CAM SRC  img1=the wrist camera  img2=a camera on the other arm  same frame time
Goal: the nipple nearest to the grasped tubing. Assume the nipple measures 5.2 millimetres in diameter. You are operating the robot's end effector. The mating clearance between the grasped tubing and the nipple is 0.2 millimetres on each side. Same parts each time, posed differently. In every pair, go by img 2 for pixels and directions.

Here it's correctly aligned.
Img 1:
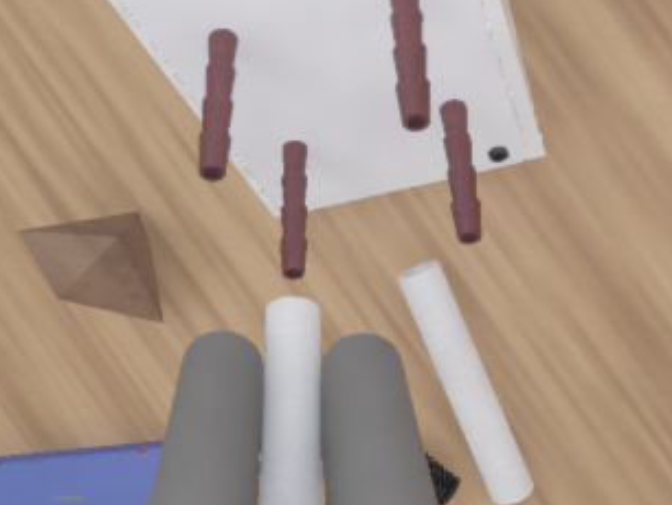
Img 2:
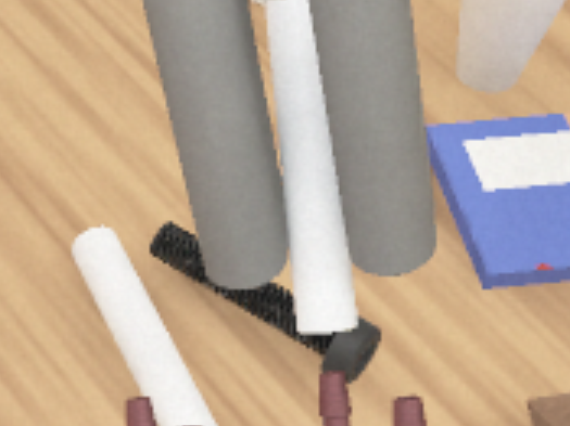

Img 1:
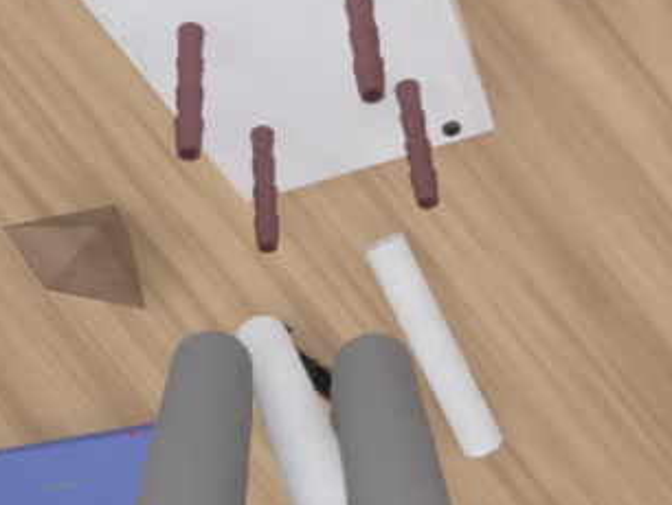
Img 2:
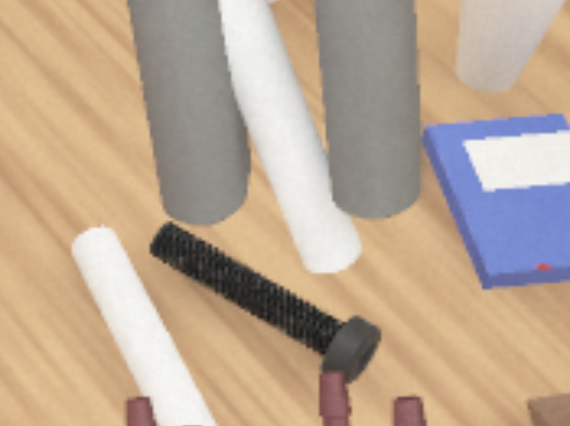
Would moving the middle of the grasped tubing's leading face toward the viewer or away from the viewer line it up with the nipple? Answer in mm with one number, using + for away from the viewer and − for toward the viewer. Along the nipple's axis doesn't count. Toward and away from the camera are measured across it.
0

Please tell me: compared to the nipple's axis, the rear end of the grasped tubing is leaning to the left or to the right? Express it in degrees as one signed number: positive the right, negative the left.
-13

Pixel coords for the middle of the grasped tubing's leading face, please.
(332,255)

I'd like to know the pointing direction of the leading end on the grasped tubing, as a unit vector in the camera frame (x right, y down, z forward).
[0.43, 0.72, 0.54]
